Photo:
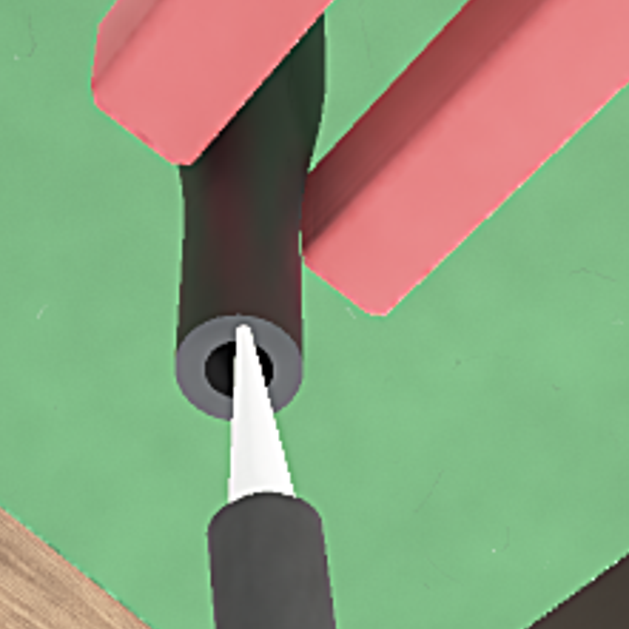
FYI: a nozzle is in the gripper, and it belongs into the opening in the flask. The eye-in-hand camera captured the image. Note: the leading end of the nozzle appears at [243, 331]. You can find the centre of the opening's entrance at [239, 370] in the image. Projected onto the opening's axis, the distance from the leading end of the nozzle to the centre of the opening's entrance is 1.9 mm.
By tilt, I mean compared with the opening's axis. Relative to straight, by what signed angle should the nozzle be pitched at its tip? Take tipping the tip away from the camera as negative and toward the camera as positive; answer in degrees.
-8°
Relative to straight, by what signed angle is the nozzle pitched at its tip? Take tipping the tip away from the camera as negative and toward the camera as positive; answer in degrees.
+8°
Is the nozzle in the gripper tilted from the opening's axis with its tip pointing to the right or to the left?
left
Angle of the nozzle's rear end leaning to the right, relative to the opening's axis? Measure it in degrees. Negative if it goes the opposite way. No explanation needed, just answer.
5
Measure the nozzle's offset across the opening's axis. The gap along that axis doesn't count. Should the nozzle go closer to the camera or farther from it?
Farther
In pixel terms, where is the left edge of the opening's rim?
[204, 369]
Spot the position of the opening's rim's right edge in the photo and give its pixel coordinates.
[273, 371]
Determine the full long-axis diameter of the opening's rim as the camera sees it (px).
69 px
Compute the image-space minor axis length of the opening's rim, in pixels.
57 px
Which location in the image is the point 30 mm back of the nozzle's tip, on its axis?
[270, 584]
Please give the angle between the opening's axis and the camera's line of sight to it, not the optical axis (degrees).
37 degrees
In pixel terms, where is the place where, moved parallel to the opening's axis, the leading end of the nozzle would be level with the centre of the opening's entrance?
[243, 319]
